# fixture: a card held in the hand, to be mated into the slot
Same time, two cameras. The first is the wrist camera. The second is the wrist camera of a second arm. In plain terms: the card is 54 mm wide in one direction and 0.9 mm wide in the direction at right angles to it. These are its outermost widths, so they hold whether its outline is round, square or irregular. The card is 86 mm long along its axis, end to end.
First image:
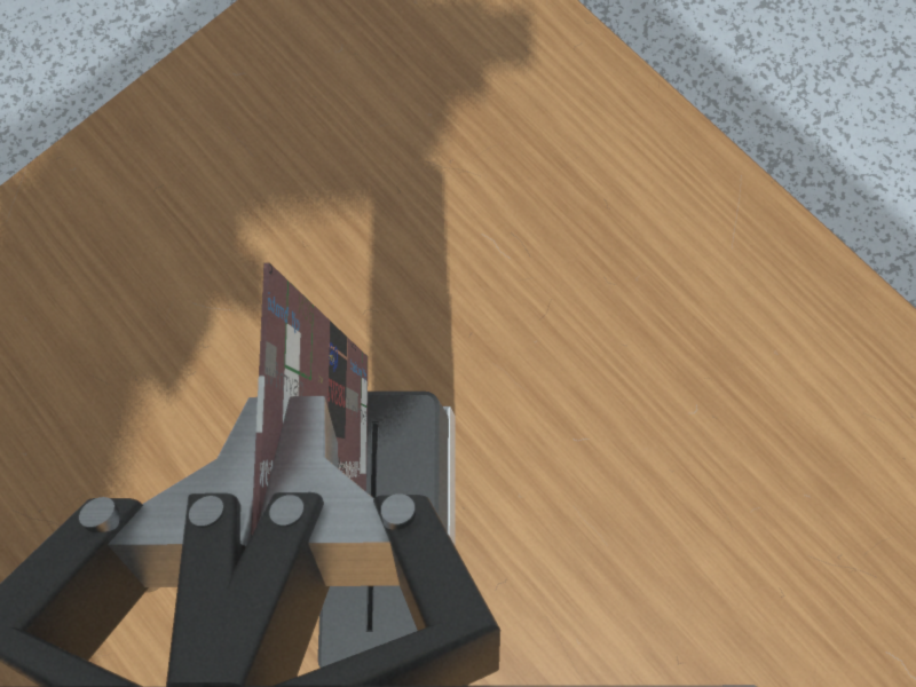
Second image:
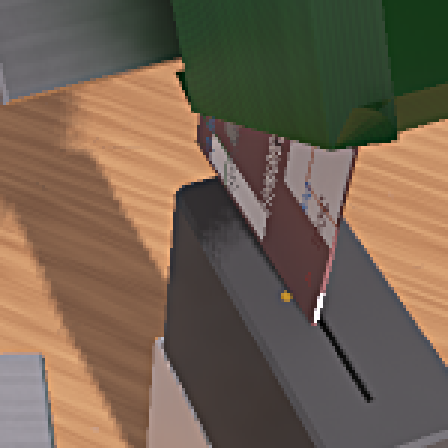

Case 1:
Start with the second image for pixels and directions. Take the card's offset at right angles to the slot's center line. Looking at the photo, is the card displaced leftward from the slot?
Yes
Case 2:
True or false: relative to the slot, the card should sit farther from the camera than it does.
False
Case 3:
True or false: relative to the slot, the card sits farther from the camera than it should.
True
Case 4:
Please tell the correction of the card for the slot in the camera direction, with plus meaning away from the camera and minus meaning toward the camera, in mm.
-14 mm
